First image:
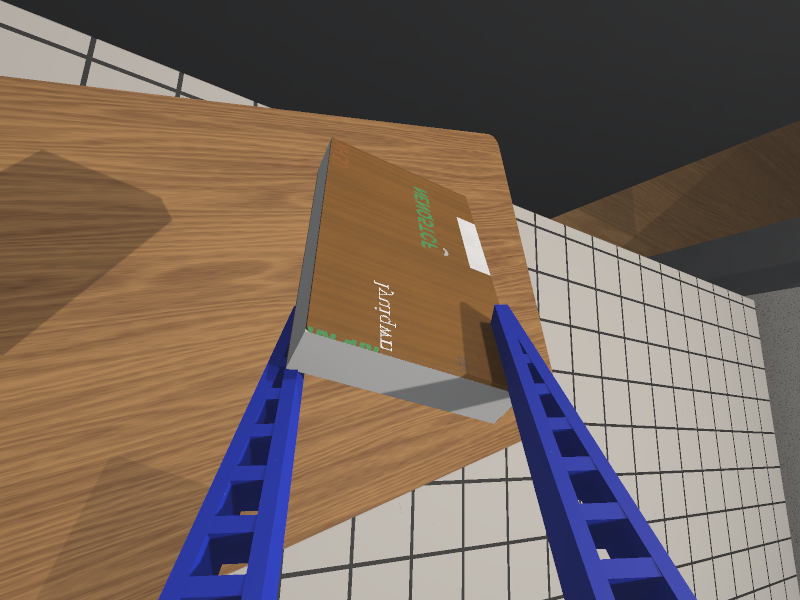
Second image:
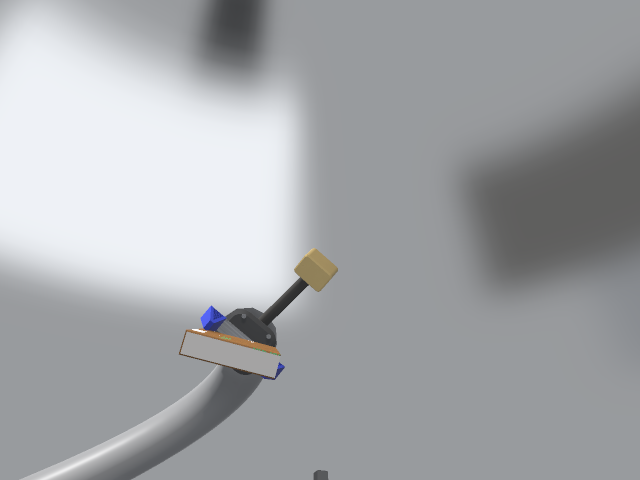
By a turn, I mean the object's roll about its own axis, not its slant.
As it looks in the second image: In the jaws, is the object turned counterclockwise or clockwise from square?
counterclockwise
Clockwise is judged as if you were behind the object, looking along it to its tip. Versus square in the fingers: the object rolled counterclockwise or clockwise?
clockwise
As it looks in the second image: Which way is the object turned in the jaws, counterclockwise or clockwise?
counterclockwise
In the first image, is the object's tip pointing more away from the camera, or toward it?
away
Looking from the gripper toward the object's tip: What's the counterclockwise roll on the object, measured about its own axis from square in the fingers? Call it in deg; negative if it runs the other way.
-24
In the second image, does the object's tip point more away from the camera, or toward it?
toward
